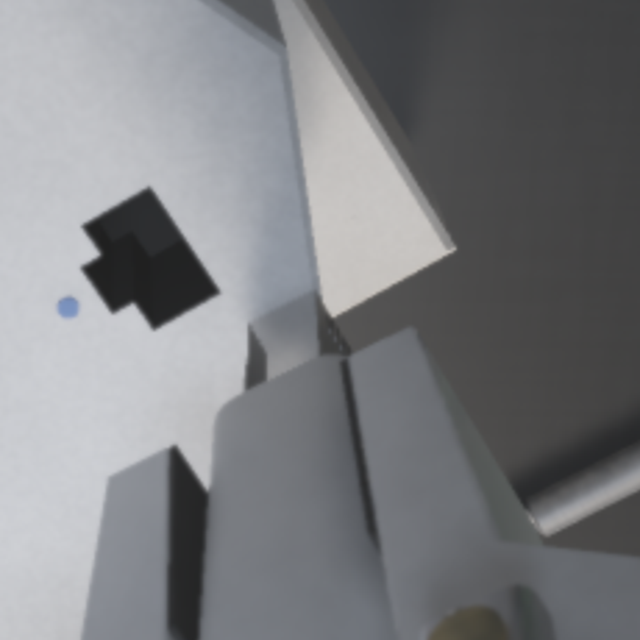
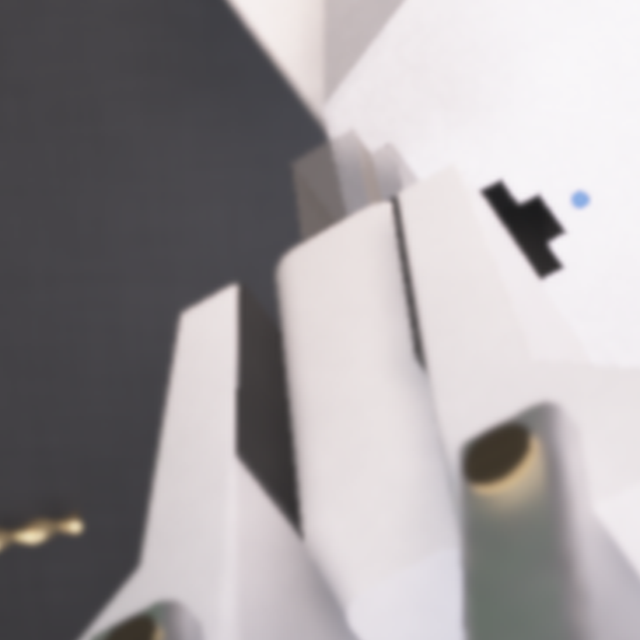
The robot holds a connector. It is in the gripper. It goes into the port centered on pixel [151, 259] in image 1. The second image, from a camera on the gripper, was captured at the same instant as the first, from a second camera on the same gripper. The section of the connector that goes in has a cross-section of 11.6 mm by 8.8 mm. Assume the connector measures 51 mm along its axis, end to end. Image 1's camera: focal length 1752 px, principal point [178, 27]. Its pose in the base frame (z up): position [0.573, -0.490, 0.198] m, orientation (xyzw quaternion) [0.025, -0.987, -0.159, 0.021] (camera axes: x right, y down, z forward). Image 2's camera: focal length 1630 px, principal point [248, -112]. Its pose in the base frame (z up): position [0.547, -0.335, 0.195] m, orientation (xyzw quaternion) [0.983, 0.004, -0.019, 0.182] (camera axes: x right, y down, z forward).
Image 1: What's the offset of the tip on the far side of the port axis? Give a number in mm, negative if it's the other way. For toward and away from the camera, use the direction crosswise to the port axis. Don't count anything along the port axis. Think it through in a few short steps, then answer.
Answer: Image 1: tip at [313, 357], port at [151, 259]
Image 2: tip at [355, 188], port at [502, 240]
Let g be the gap along the axis, d the offset away from image 1's camera, and s the offset to the right in image 1
s ≈ 12.8 mm
In image 1 it looks 9.1 mm out along the axis: 0.44 g + 0.9 d - 0.09 s = 9.1
In image 2 it looks -6.8 mm out along the axis: 0.55 g - 0.83 d - 0.03 s = -6.8
Solving: g = 3.2 mm, d = 9.8 mm
Answer: +9.8

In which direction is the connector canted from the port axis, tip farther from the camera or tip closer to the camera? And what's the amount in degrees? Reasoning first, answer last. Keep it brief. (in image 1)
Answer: If it were straight, the connector would be seen about 30° from end-on
It's seen about 28° from end-on
Its rear end leans 30 - 28 = 2° closer to the camera, so its tip points farther from the camera
Answer: 2 degrees farther

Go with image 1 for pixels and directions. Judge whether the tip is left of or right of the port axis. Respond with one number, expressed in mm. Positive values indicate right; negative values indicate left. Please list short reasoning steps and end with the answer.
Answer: Tip at [313, 357], port at [151, 259]
Gap along the axis ≈ 3.1 mm
Pushed straight in, it lands at [310, 340]
Its miss has a component of 146.1 px right
Scale that way ≈ 11.39 px/mm
Offset = 146.1 / 11.39 = 12.8 mm
Answer: +12.8
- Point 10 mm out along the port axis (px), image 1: [154, 313]
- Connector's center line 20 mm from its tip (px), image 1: [319, 481]
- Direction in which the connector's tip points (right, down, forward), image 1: [0.05, -0.29, 0.96]
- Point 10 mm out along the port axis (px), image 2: [514, 302]
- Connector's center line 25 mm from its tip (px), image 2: [389, 361]
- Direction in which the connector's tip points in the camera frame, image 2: [-0.05, -0.38, 0.93]
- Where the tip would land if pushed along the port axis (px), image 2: [354, 170]
